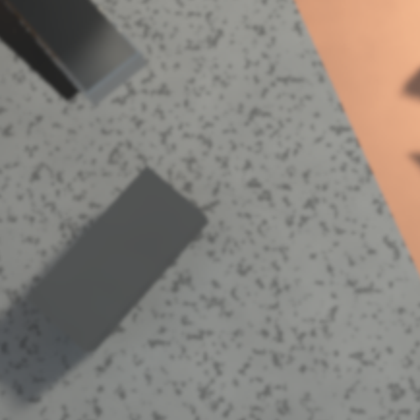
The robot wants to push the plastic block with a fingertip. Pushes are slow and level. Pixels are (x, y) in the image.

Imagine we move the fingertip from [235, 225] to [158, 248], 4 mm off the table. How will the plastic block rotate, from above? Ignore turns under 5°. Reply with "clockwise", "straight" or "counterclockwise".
counterclockwise
